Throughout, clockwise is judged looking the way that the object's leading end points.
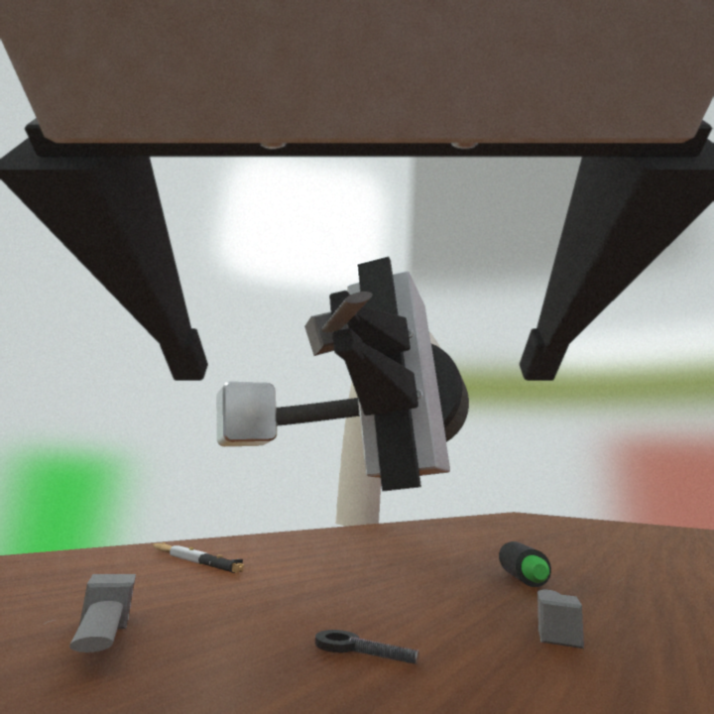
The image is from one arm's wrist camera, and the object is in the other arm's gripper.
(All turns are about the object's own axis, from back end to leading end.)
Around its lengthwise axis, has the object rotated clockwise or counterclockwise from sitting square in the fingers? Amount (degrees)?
Clockwise, 15°
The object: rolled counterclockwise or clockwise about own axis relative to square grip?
Clockwise
